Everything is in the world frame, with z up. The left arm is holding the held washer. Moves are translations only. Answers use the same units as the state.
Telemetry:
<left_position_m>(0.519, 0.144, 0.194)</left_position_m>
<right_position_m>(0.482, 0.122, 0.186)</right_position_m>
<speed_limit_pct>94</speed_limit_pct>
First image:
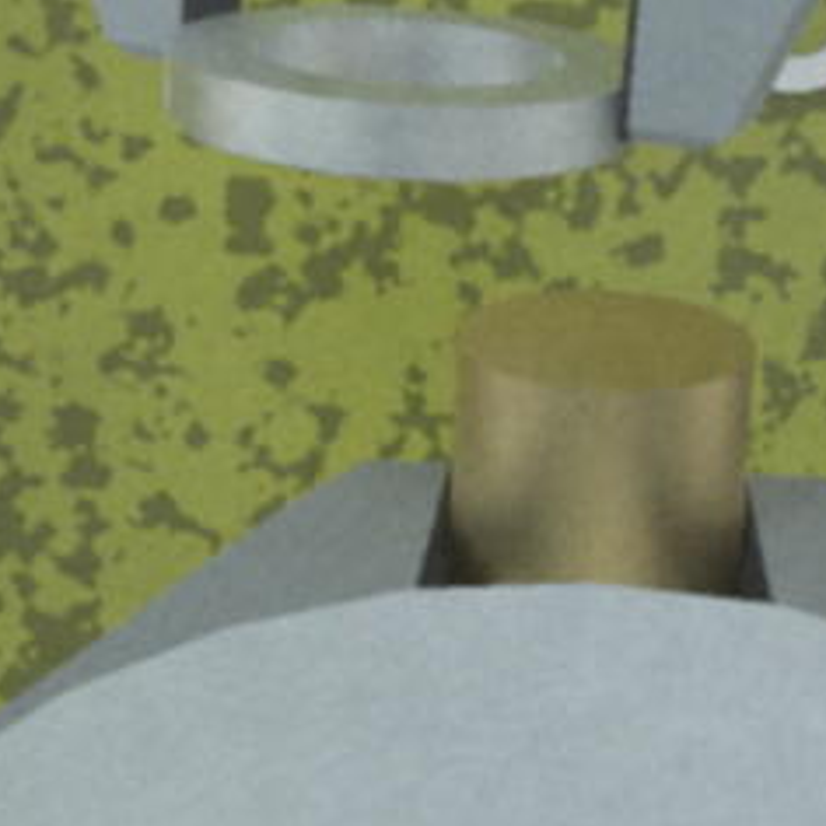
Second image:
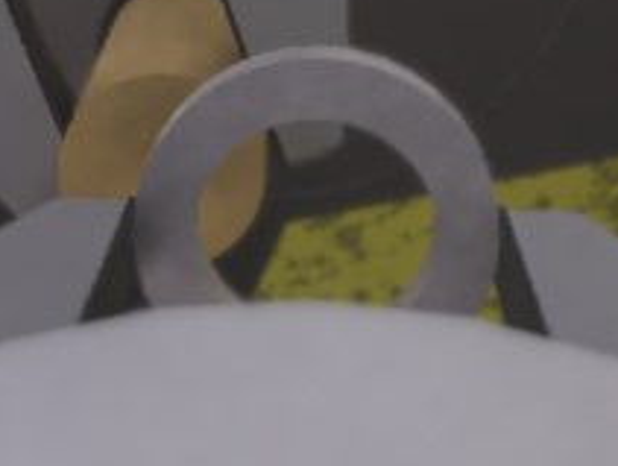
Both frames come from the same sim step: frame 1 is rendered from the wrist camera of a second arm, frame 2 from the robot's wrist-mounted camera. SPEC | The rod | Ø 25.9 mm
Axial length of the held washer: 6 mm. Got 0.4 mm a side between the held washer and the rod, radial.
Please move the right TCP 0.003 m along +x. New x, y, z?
(0.485, 0.122, 0.186)
